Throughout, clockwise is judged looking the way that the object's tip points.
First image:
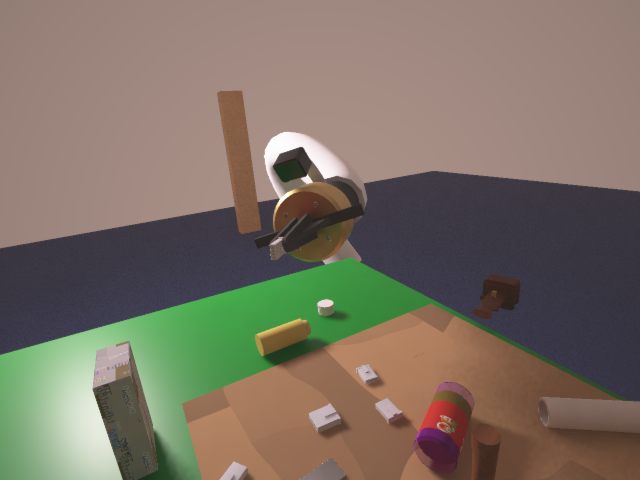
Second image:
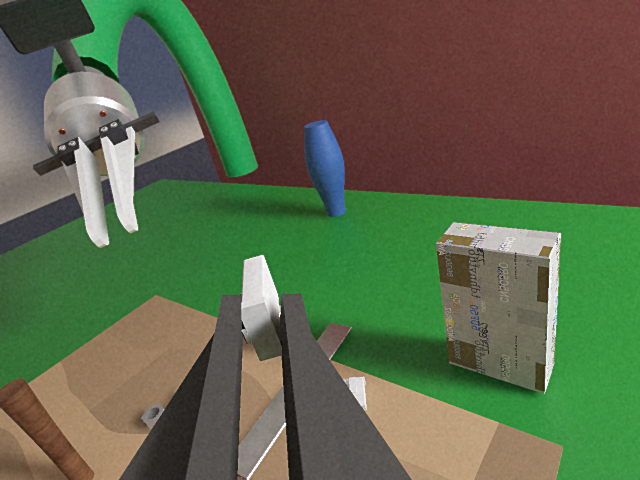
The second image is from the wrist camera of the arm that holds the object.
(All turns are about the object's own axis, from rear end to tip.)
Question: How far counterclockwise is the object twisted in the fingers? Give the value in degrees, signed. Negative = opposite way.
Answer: 18

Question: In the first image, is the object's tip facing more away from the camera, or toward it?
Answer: toward
